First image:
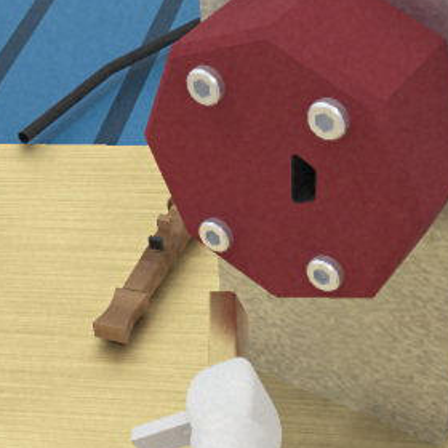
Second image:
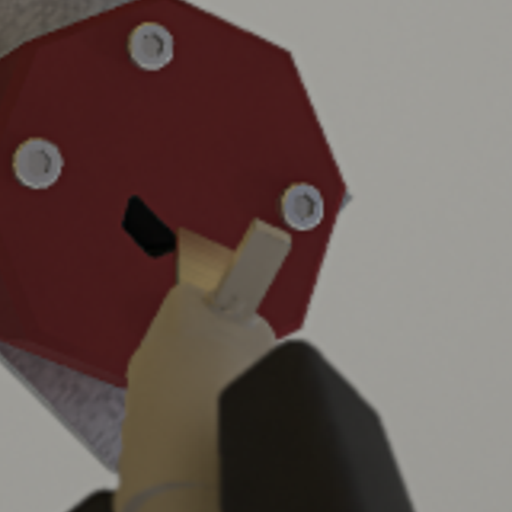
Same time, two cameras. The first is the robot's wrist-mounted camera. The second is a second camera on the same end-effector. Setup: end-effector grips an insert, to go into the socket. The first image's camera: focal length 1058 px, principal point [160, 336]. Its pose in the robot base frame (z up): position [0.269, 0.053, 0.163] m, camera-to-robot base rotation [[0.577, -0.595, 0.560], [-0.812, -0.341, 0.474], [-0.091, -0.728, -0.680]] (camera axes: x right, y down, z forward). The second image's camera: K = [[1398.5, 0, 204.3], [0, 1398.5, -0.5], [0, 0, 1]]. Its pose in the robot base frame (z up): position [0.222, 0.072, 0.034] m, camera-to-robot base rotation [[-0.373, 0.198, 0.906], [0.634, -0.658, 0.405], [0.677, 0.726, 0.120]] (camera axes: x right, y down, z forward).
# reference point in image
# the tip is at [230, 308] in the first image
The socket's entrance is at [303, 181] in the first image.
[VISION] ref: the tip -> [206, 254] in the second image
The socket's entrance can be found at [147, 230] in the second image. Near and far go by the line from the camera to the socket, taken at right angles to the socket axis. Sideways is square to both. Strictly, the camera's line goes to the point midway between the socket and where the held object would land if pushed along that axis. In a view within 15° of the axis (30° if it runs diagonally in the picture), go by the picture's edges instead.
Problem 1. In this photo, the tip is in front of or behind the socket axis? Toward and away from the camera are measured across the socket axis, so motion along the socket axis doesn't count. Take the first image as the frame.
in front
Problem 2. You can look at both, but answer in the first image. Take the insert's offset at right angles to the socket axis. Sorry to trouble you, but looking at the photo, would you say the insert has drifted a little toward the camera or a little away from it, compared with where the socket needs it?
toward
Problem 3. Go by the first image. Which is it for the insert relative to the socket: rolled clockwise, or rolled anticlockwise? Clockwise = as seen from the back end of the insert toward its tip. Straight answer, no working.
anticlockwise
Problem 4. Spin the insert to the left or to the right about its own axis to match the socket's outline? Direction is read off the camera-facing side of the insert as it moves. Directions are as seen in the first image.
right
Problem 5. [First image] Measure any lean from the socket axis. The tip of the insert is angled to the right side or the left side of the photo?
It is angled to the left side.
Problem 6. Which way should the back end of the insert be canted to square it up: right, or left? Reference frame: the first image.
It should be canted left.
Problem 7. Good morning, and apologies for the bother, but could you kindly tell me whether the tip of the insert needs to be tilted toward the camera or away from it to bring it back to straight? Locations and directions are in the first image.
Toward
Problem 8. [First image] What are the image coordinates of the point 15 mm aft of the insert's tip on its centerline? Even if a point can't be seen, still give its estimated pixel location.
[233, 384]
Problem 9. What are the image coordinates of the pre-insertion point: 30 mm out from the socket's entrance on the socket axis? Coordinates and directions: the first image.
[191, 296]
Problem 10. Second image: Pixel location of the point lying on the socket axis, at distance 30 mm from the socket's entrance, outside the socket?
[246, 216]
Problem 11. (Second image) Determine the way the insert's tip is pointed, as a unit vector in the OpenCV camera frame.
[0.00, -0.25, 0.97]
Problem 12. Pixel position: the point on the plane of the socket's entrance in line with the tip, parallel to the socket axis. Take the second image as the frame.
[115, 262]
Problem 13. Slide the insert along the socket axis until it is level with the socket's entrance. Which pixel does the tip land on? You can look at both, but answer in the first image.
[337, 194]
